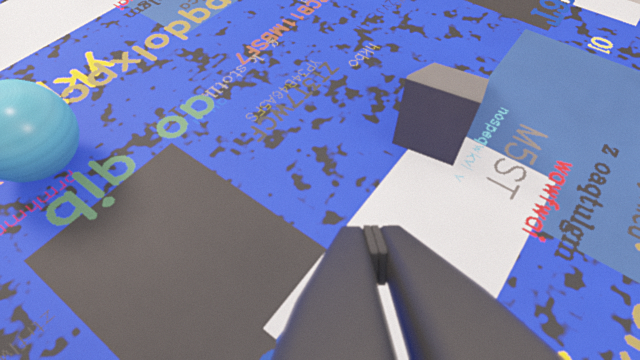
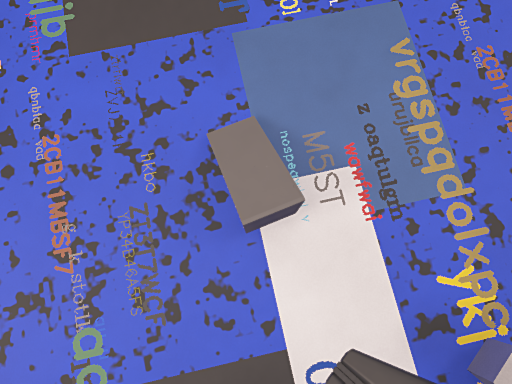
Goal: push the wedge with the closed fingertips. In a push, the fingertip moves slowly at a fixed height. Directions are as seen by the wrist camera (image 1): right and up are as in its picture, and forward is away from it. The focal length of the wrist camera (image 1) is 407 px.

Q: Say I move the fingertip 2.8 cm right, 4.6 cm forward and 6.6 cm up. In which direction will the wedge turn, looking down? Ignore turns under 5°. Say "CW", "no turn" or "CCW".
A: CW

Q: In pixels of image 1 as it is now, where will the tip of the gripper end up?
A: [422, 68]

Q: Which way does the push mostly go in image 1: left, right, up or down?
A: up

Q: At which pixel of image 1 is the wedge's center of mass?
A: [443, 103]
